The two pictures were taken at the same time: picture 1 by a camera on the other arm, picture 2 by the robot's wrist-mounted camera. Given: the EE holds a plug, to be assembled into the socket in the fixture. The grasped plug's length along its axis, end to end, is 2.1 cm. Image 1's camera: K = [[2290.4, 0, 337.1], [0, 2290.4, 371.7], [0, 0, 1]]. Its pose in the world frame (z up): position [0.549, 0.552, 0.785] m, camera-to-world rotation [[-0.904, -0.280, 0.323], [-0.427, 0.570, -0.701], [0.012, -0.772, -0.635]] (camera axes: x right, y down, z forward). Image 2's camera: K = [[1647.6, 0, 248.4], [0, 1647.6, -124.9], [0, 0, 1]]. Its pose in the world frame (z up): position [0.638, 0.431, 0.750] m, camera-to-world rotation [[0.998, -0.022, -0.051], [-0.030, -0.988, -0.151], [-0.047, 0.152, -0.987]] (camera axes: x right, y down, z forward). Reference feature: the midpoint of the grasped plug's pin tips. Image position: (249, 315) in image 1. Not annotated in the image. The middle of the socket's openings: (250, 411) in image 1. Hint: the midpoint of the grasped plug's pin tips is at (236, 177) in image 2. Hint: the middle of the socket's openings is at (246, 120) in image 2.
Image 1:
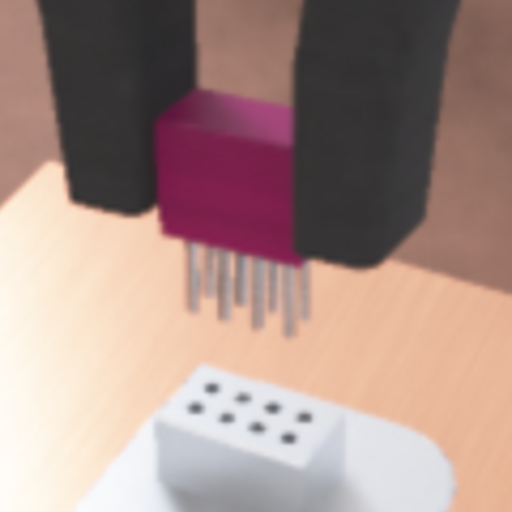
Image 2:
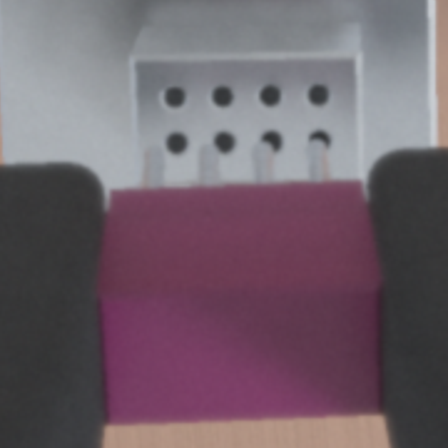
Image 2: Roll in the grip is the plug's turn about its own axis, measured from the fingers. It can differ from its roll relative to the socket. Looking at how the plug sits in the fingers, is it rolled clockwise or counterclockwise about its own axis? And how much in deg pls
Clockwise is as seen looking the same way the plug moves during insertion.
0°

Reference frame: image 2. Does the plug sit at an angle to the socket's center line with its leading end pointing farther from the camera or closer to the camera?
Closer

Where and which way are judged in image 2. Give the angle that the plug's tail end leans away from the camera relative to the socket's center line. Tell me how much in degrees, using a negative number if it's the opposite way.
6

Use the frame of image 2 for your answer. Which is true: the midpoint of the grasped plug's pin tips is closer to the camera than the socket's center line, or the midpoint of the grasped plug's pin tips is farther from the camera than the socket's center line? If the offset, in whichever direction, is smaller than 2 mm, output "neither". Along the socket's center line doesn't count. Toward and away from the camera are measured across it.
neither

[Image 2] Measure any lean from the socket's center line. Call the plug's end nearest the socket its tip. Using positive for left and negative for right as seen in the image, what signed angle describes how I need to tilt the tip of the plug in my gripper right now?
-5°

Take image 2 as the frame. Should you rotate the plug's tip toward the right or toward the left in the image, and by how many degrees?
Toward the right, 5°
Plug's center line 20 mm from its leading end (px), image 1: (246, 129)
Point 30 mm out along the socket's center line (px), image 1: (246, 167)
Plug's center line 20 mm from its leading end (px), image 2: (241, 343)
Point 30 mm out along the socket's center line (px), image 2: (220, 283)
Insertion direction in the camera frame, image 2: [0.05, -0.15, 0.99]
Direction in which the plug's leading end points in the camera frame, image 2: [-0.02, -0.27, 0.96]
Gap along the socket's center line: 12.5 mm
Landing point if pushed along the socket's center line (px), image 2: (245, 120)
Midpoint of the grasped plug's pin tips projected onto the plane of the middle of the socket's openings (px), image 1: (250, 412)

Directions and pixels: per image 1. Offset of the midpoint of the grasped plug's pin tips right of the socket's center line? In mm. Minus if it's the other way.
0.1

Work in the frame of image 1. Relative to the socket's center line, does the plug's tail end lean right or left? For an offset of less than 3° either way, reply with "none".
none

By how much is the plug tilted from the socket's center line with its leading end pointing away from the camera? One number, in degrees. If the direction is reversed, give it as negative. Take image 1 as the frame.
-8

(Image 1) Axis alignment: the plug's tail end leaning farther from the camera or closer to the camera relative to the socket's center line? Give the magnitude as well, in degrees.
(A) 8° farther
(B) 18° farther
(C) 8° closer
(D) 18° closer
A
